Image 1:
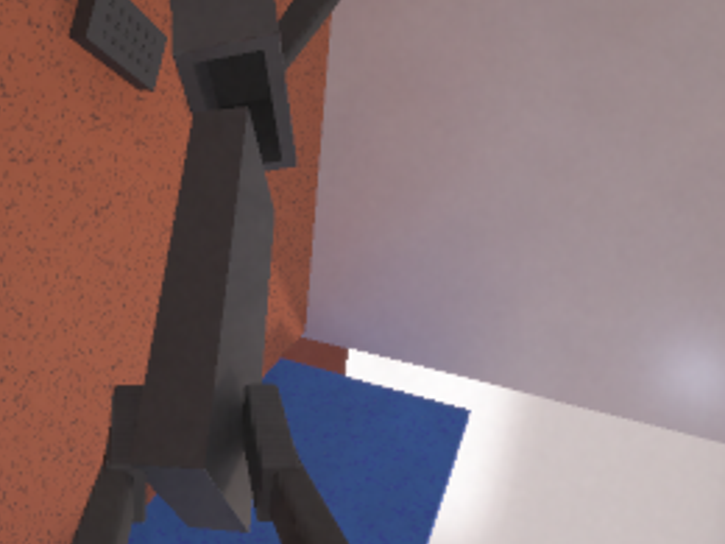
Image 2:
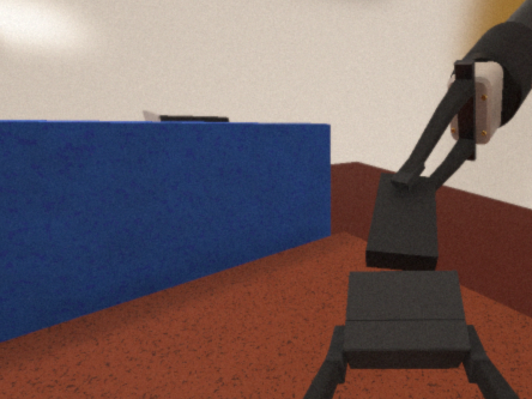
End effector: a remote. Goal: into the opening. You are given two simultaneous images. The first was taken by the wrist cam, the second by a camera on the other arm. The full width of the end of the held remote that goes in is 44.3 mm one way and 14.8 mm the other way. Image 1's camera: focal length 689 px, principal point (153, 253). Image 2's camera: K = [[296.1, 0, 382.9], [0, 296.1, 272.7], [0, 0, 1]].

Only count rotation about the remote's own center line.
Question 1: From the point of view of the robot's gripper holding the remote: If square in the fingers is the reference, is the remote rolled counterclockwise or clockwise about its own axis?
counterclockwise

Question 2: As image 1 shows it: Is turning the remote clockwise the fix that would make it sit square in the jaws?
yes
